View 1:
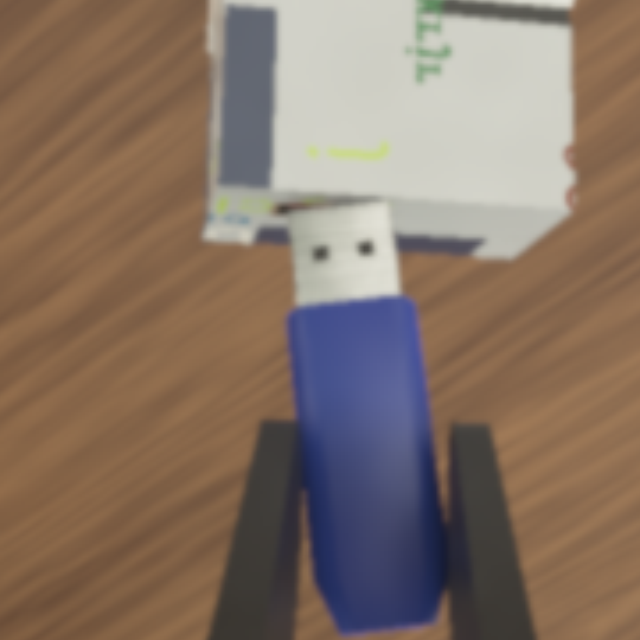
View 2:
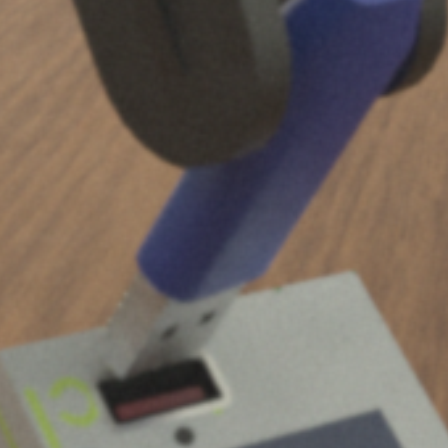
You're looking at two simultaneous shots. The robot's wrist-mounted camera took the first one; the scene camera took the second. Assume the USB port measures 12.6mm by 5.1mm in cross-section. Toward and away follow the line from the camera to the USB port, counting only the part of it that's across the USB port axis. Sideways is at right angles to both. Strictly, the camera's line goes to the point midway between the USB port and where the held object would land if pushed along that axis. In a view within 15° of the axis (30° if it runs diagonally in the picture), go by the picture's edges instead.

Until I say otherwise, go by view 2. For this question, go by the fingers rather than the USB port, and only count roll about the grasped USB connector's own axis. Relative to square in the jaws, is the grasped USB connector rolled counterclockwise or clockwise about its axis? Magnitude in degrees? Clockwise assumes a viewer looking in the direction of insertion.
0°
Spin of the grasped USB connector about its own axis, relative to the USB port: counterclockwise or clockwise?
Counterclockwise
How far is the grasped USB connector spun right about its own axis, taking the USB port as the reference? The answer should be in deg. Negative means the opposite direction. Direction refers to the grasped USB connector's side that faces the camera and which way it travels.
11
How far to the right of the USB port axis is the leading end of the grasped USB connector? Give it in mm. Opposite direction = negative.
-3.1
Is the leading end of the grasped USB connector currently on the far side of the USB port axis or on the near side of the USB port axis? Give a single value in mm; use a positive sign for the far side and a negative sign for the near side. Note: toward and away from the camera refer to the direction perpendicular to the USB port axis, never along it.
3.0
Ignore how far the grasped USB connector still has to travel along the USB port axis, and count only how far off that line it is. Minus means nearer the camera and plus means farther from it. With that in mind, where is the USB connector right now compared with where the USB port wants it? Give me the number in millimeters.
+3.0 mm
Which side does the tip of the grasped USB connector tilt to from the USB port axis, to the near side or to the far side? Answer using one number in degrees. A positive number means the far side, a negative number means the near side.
-9
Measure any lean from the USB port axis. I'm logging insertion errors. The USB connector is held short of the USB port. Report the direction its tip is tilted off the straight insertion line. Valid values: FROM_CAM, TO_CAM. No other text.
TO_CAM
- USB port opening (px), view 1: (328,212)
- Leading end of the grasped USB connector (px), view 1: (338,211)
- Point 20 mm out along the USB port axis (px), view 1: (324,374)
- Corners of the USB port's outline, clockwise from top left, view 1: (279,203), (382,210), (374,221), (274,214)
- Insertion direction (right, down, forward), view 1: [0.02, -0.97, 0.24]
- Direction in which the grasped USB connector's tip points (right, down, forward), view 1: [-0.12, -0.94, 0.31]
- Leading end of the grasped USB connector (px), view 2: (150,346)
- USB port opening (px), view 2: (159,390)
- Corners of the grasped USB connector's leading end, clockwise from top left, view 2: (91,346), (178,314), (206,346), (120,381)
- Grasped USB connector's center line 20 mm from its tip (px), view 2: (236,206)
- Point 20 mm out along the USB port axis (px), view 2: (237,271)
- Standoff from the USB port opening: 1.1 mm
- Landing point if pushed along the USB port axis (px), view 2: (146,352)
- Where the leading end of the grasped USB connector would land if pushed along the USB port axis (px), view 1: (338,203)
